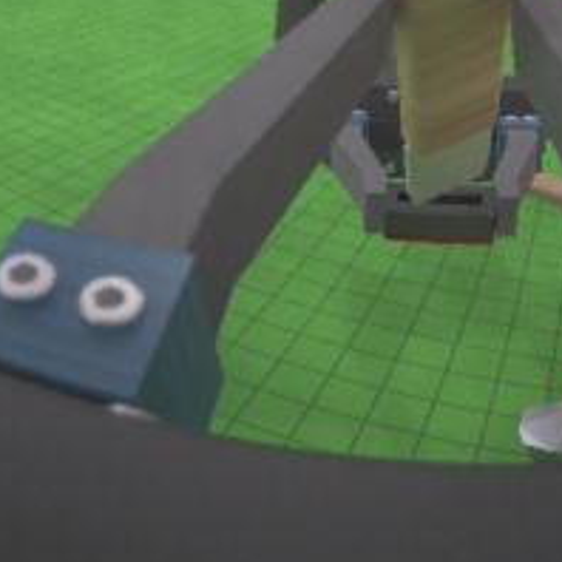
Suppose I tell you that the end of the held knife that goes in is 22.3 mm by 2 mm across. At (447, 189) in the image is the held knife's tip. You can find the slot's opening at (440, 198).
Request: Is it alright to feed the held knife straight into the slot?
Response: No. Tilt the held knife's tail end 3° nearer to the camera, pivoting on its tip. Twist it 31° clockwise, as seen from its tail end. Move the held knife 1.9 mm to the left and 1.4 mm further from the camera. Then push it straight in.
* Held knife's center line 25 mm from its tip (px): (449, 146)
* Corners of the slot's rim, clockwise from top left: (398, 190), (483, 195), (482, 205), (397, 201)
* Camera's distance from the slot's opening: 21.6 cm
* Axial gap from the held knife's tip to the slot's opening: 11.3 mm
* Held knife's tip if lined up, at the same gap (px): (440, 184)
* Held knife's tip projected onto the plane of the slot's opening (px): (446, 203)
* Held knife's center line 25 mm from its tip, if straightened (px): (449, 152)
